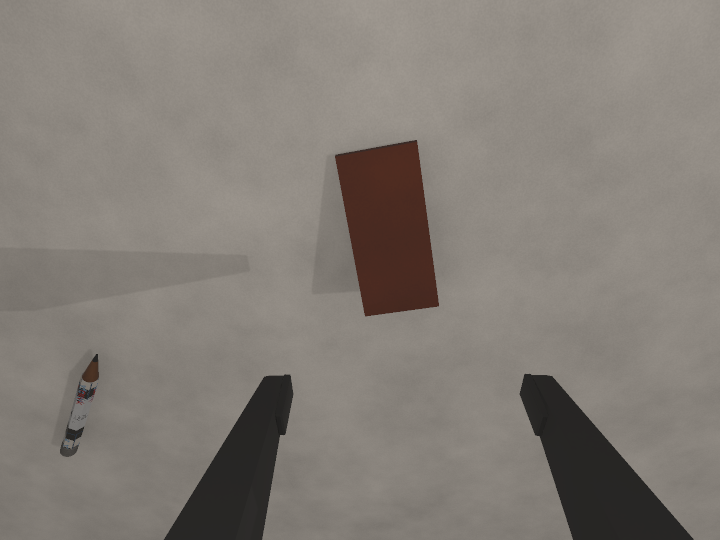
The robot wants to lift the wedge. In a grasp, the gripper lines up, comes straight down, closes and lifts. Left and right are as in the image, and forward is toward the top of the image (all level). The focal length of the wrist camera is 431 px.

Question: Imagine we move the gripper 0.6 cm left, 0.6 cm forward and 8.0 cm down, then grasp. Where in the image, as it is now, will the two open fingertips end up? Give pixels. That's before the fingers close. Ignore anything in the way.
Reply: [304, 246] and [459, 244]

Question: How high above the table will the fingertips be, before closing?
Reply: 0.8 cm

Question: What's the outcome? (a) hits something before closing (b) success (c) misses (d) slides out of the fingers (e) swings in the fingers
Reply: b

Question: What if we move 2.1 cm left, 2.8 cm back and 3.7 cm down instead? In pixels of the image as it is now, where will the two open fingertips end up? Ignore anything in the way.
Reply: [263, 364] and [433, 363]

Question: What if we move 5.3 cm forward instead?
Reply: [275, 237] and [563, 233]

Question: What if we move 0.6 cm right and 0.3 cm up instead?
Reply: [311, 392] and [545, 392]
